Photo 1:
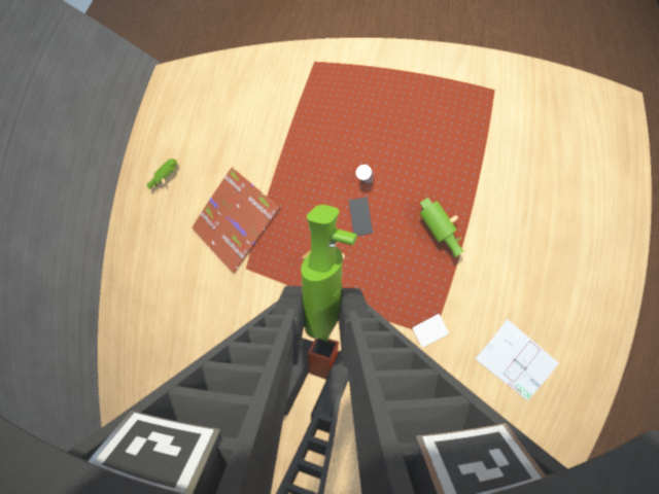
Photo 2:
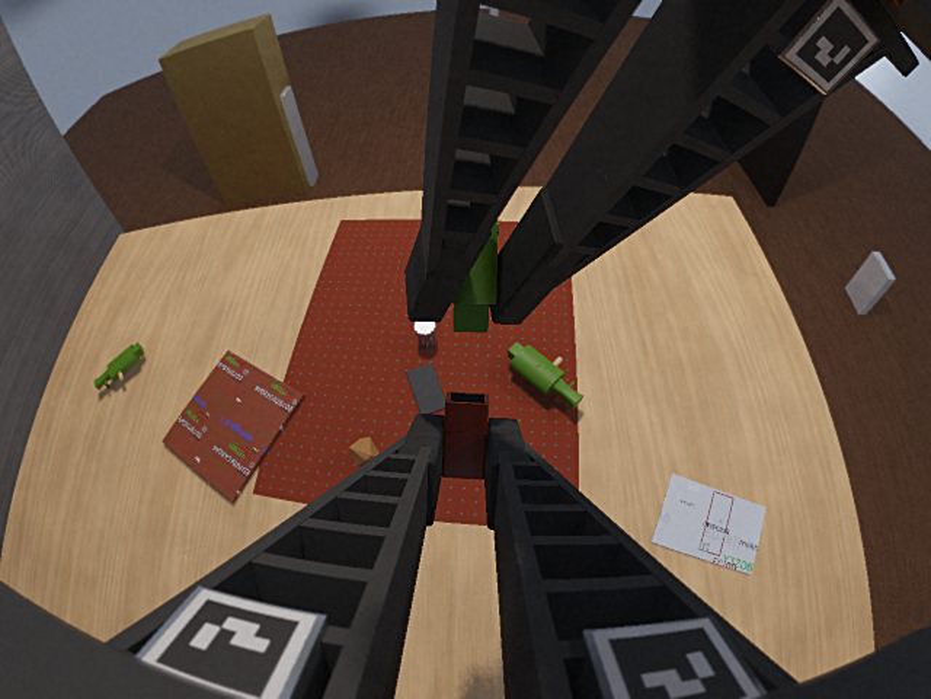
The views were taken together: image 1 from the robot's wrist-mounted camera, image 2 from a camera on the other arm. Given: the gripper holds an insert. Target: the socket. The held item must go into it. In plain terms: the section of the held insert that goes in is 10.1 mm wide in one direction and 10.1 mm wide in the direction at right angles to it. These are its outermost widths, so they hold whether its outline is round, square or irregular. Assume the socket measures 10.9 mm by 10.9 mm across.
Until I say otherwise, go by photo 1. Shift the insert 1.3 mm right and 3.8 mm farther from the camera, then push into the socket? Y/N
No. Tilt the insert's tail end 2.7° closer to the camera, pivoting on its tip. Turn it 3.5° counterclockwise, as seen from its tail end. Then make that move, and guide it straight in.
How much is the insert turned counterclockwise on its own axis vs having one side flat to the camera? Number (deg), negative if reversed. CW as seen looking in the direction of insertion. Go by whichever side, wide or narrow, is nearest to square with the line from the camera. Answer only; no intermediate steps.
-24.5
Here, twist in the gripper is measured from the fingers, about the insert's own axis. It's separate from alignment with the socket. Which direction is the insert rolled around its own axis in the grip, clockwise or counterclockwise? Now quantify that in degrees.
Clockwise, 23.4°
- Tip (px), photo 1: [321, 330]
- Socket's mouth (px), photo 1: [323, 347]
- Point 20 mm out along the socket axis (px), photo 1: [324, 326]
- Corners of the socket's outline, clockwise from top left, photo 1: [318, 336], [336, 342], [329, 358], [311, 351]
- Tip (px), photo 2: [471, 331]
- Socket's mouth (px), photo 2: [467, 397]
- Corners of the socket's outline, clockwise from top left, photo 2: [451, 392], [484, 394], [484, 403], [449, 401]
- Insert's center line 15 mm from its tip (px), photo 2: [472, 281]
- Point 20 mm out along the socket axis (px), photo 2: [470, 335]
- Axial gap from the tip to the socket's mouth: 21.8 mm
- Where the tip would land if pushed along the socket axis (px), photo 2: [467, 401]
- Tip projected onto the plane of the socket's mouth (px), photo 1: [321, 353]
